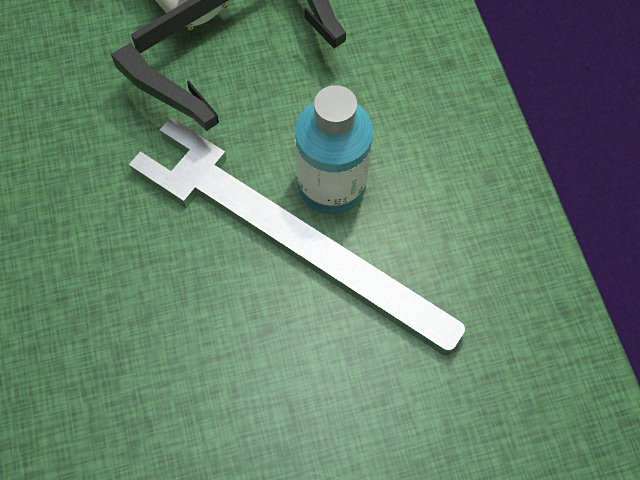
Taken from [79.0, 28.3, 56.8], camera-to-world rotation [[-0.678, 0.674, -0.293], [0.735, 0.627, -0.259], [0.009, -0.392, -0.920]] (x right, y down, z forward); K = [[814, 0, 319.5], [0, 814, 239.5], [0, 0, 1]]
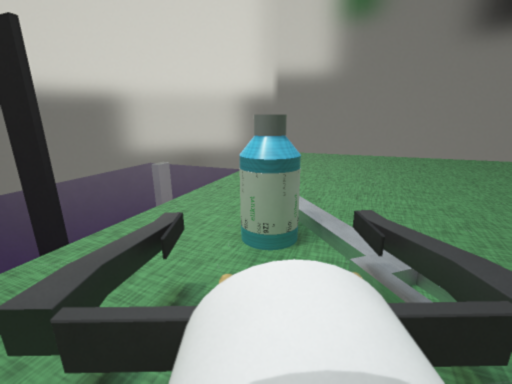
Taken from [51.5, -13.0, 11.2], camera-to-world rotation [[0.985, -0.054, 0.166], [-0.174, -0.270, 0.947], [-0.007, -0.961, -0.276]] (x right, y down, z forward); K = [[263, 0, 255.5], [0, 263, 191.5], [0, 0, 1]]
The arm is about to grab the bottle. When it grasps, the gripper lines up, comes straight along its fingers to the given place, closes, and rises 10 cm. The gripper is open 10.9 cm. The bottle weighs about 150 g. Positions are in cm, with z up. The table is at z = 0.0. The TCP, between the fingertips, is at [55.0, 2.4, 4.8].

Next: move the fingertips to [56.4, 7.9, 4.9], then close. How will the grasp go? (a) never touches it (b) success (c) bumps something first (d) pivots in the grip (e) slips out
e

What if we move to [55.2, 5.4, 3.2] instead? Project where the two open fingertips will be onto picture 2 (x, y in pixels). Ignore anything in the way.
[192, 224] and [333, 223]

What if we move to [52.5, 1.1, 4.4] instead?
[138, 238] and [325, 236]

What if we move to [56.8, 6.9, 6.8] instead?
[209, 173] and [346, 172]

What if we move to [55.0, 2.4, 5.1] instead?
[183, 216] and [353, 214]
